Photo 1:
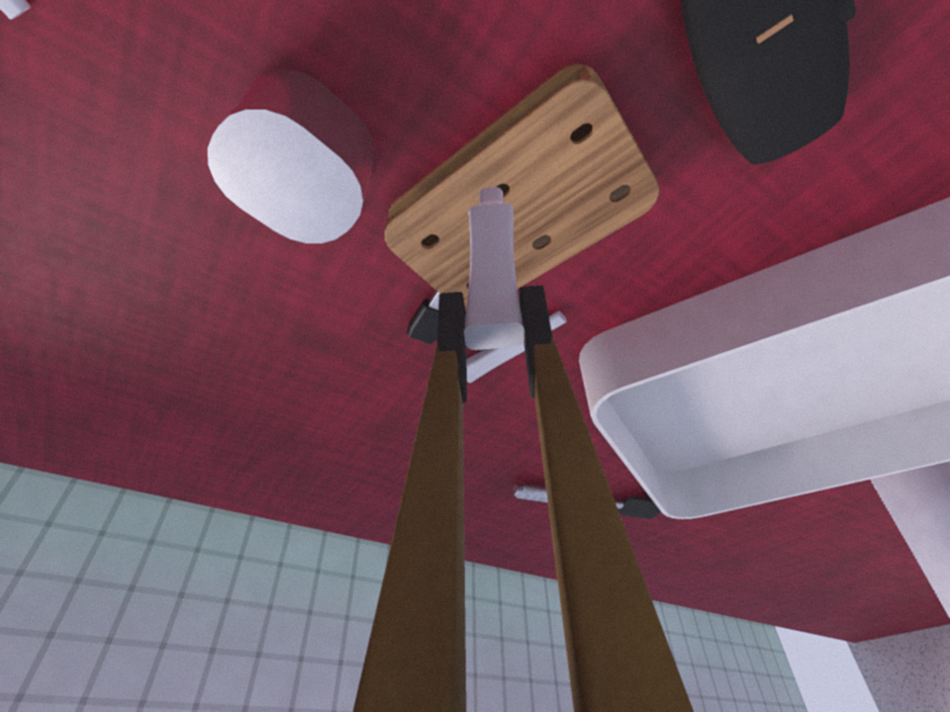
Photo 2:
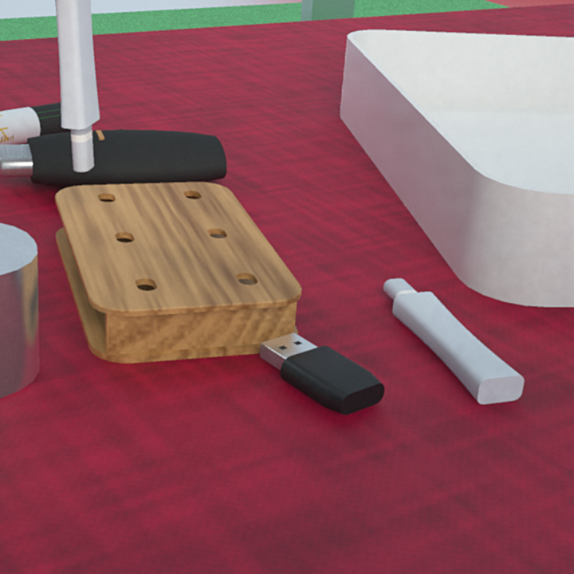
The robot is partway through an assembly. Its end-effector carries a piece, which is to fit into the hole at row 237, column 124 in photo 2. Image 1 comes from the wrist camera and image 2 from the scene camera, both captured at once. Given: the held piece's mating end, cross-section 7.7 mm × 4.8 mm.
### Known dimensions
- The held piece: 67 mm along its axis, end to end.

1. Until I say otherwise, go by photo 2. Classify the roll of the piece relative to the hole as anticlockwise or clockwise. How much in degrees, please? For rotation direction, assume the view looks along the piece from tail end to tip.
clockwise, 32 degrees

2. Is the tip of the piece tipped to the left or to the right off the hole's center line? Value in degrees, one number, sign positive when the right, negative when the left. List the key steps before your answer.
Tip at (83, 168)
30 mm back along its center line: (77, 67)
If it were straight, that would be at (83, 67)
The difference has a component of 6.5 px to the left
At about 3.58 px/mm, that's 6.5 / 3.58 = 1.8 mm
Its tail end leans asin(1.8 / 30) = 3° that way, so its tip points to the right
Answer: 3

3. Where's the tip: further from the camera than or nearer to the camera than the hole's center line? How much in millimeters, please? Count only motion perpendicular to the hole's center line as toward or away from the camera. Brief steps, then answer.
Photo 2: tip at (83, 168), hole at (124, 237)
Photo 1: tip at (490, 194), hole at (499, 192)
Let g be the gap along the axis, d the offset away from photo 2's camera, and s the offset to the right in photo 2
s ≈ -12.2 mm
In photo 2 it looks 20.2 mm out along the axis: 0.93 g + 0.38 d + 0.01 s = 20.2
In photo 1 it looks -2.9 mm across the axis (right is positive): 0.93 d + 0.38 s = -2.9
Solving: g = 21.1 mm, d = 1.9 mm
Answer: further, 1.9 mm

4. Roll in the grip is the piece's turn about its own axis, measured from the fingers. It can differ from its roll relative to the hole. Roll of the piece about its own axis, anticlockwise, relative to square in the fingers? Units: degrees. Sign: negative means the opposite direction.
2

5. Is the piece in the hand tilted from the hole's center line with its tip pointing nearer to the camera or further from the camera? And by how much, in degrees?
0 degrees
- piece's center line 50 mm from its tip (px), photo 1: (493, 289)
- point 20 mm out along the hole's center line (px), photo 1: (502, 222)
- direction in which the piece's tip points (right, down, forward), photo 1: [0.01, -0.70, 0.72]
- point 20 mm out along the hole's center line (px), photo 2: (125, 174)
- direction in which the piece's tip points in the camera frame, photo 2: [-0.01, 0.91, 0.42]
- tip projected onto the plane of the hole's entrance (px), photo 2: (83, 234)
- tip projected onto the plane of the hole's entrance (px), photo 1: (488, 162)

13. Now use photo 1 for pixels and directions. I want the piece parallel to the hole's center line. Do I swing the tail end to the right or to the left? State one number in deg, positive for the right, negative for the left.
1

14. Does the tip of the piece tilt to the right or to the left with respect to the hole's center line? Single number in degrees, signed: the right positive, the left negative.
1

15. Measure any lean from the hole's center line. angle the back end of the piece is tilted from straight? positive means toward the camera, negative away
+3°
